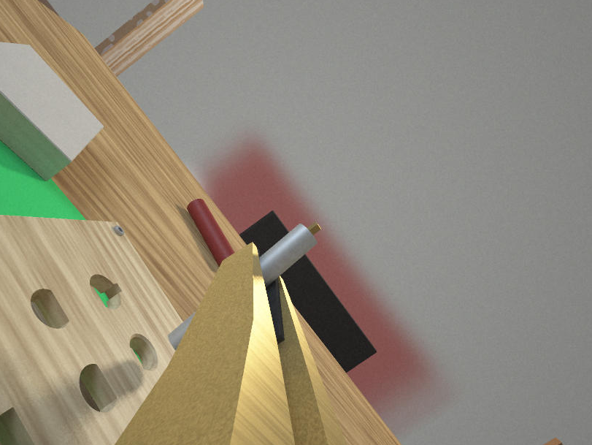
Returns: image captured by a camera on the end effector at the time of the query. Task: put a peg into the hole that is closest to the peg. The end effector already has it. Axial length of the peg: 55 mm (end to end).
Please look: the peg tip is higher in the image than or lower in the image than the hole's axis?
lower

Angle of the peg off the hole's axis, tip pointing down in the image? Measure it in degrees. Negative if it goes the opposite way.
5

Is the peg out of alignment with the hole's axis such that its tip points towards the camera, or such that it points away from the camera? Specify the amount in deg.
10° towards

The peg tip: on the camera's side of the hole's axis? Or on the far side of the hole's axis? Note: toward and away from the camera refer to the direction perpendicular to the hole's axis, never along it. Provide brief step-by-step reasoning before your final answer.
Tip at (176,345), hole at (144,351)
Gap along the axis ≈ 9.0 mm
Pushed straight in, it lands at (154,361)
Its miss has a component of 3.7 px away from the camera
Scale that way ≈ 1.73 px/mm
Offset = 3.7 / 1.73 = 2.1 mm
=> far side
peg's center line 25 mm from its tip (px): (238,293)
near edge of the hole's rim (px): (135,357)
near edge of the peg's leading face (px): (173,348)
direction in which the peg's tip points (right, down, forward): [-0.77, 0.63, -0.11]
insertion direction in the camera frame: [-0.80, 0.59, 0.07]
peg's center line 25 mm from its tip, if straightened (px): (240,300)
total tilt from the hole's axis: 11°
